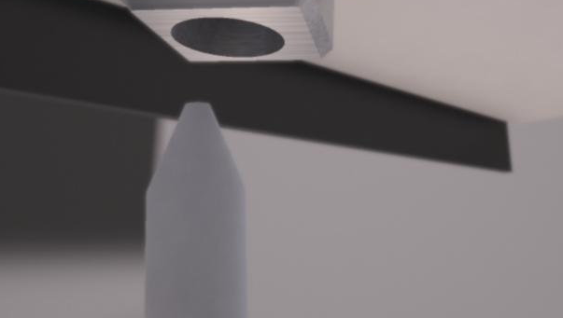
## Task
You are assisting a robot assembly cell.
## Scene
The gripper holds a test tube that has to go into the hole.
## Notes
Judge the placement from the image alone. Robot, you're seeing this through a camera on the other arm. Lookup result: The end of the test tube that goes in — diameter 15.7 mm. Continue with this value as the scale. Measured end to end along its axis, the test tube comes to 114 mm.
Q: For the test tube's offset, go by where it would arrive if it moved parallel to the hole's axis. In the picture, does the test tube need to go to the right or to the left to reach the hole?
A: It needs to go to the right.
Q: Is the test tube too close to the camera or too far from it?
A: Too far
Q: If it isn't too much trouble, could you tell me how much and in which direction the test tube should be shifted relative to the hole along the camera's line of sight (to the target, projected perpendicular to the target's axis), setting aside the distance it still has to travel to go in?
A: 1.9 mm toward the camera
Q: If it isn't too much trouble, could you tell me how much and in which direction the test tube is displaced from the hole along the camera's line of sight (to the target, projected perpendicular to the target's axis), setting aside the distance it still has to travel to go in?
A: 1.9 mm away from the camera
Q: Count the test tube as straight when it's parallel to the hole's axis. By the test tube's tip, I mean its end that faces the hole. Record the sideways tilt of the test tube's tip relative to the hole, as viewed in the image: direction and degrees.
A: Left, 5°
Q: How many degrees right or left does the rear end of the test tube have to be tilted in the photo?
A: 5° left.
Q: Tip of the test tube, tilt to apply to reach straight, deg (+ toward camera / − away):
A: -3°
